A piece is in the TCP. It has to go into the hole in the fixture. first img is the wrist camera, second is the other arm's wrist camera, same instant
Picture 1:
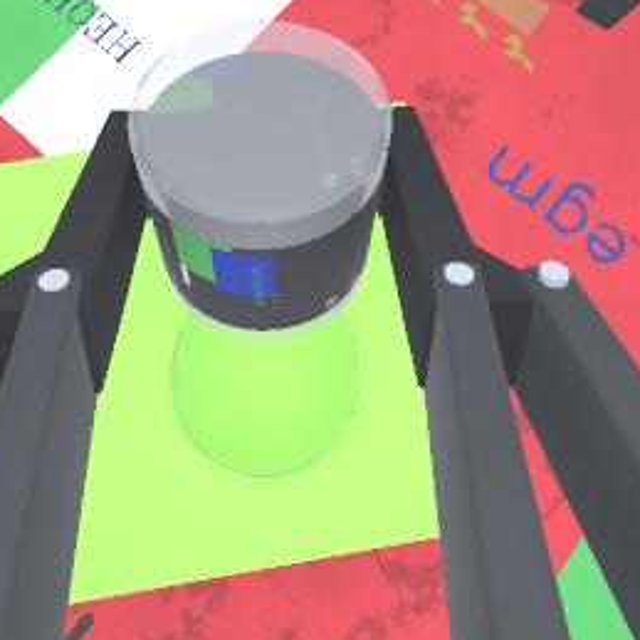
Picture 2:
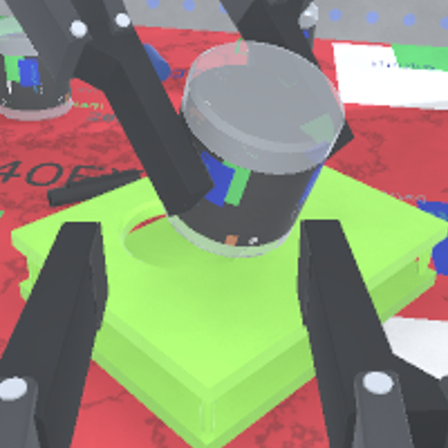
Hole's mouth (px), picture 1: [264, 373]
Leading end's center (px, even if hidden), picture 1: [266, 248]
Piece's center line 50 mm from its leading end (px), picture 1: [261, 126]
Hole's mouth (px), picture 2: [185, 230]
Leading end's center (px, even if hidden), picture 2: [227, 205]
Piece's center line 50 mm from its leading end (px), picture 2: [263, 106]
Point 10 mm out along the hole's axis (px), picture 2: [185, 210]
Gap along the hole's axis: 29.0 mm
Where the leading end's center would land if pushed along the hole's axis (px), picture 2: [224, 267]
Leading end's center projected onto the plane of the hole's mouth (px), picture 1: [270, 262]
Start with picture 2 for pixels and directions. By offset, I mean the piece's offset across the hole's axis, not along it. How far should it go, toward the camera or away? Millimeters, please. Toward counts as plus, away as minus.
-26.4 mm
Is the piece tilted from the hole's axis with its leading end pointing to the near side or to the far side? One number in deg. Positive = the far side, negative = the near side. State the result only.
18
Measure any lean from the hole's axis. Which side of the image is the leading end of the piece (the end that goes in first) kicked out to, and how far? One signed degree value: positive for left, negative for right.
11°
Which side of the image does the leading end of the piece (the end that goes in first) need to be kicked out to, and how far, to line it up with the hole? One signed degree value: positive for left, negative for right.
-11°
